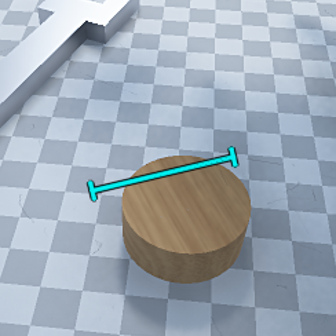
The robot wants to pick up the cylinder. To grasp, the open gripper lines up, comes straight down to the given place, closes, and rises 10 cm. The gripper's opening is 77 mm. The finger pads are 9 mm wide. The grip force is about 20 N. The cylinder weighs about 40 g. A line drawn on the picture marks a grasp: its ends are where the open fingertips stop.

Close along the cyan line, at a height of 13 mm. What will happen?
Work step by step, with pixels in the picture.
Open fingertips: (92, 190) and (233, 156)
Way in: clear.
The fingers overlap it by 11 mm from their tips.
They meet a corner or a slope.
That's too steep for friction to hold.
Answer: It slips out as the fingers close.
